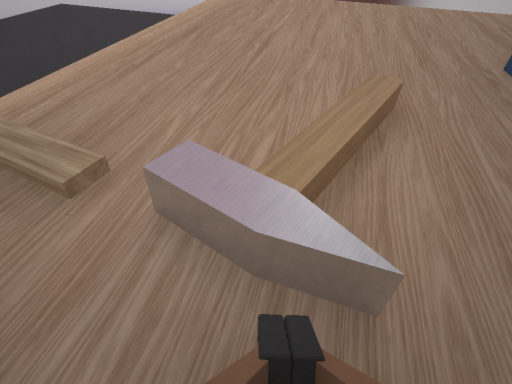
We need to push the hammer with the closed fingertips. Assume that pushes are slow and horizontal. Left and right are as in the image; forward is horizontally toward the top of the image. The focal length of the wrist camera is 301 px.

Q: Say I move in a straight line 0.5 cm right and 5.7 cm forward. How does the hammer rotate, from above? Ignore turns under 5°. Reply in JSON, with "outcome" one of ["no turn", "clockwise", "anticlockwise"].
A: {"outcome": "anticlockwise"}

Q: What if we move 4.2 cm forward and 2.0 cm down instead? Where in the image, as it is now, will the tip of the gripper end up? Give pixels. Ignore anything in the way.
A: (272, 267)
